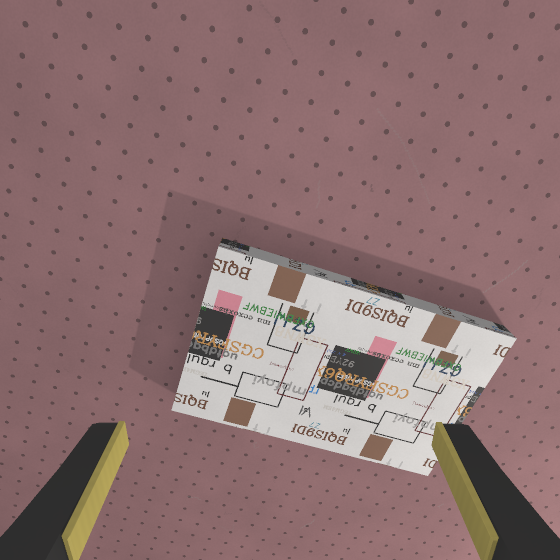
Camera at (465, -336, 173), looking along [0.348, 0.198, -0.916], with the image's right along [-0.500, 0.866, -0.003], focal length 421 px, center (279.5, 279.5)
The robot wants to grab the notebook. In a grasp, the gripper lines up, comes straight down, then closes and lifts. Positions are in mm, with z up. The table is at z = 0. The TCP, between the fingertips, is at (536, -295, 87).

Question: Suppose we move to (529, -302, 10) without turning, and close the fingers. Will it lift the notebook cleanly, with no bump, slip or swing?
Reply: No

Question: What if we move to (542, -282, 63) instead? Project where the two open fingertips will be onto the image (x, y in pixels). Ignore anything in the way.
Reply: (183, 408) and (431, 408)

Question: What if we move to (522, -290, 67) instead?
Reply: (182, 360) and (453, 361)

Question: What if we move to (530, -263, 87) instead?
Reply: (243, 463) and (538, 464)
